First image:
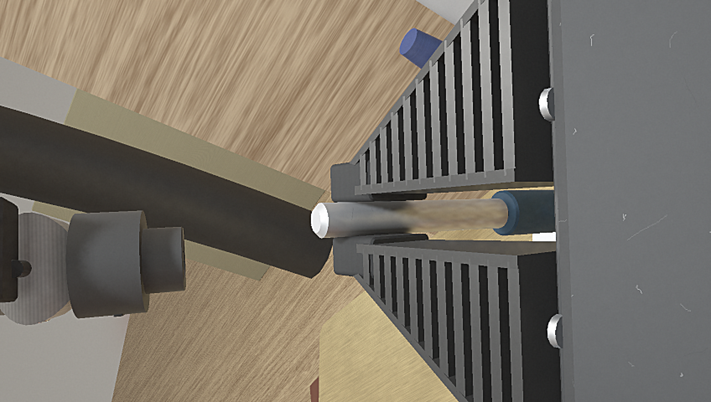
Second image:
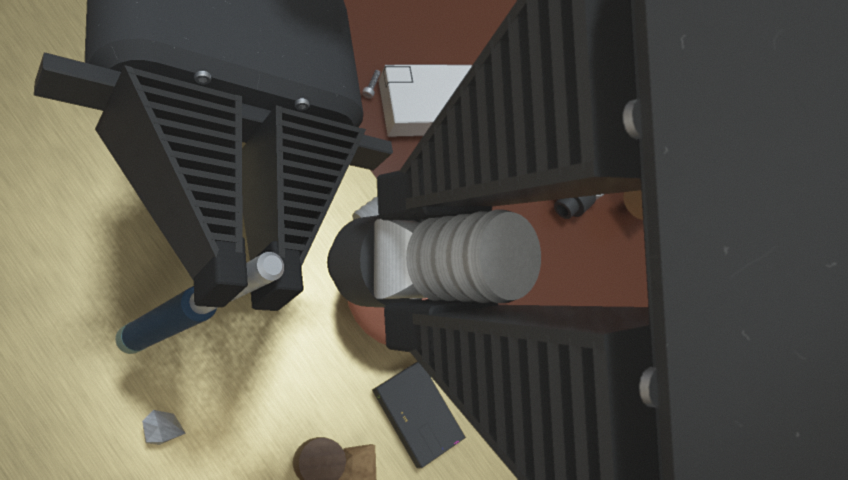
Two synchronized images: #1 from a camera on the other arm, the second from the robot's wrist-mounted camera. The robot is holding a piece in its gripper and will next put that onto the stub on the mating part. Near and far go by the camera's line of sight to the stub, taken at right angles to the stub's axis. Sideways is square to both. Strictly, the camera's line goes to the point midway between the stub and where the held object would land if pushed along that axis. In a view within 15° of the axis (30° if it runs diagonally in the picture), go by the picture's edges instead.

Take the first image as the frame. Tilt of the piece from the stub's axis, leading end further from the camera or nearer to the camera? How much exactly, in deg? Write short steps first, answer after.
If it were straight, the piece would be seen about 80° from end-on
It's seen about 92° from end-on
Its rear end leans 92 - 80 = 12° further from the camera, so its leading end points nearer to the camera
So: nearer, 12°
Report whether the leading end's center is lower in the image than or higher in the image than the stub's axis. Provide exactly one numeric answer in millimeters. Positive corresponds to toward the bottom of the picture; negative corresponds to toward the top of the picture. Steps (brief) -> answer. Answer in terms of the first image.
Leading end at (184, 258), stub at (315, 220)
Gap along the axis ≈ 29.4 mm
Pushed straight on, it lands at (307, 250)
Its miss has a component of 29.1 px toward the bottom of the picture
Scale that way ≈ 4.16 px/mm
Offset = 29.1 / 4.16 = 7.0 mm
So: 7.0
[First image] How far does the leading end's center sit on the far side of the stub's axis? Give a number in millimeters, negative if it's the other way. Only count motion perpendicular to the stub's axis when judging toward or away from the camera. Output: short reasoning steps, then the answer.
The first image: leading end at (184, 258), stub at (315, 220)
The second image: leading end at (350, 262), stub at (272, 265)
Let g be the gap along the axis, d the offset away from the first image's camera, and s the offset downward in the first image
s ≈ 7.0 mm
In the first image it looks 29.3 mm out along the axis: 0.92 g + 0.4 d - 0.01 s = 29.3
In the second image it looks 8.6 mm across the axis (down is positive): 0.88 d + 0.47 s = 8.6
Solving: g = 29.3 mm, d = 6.0 mm
So: 6.0
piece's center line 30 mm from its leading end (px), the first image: (33, 268)
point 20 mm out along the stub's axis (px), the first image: (232, 224)
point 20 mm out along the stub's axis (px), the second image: (306, 247)
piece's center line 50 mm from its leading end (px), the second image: (487, 256)
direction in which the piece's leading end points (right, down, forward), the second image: [-0.62, 0.04, 0.78]
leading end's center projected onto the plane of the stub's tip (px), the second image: (296, 286)
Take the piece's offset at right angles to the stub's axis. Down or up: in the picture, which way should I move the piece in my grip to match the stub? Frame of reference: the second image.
up
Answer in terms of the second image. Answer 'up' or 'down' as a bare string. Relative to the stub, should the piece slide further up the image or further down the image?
up
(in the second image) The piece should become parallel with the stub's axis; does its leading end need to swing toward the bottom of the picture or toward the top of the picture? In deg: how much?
down, 11°
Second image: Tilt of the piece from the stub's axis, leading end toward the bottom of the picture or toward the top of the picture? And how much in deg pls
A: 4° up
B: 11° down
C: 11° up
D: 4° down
C
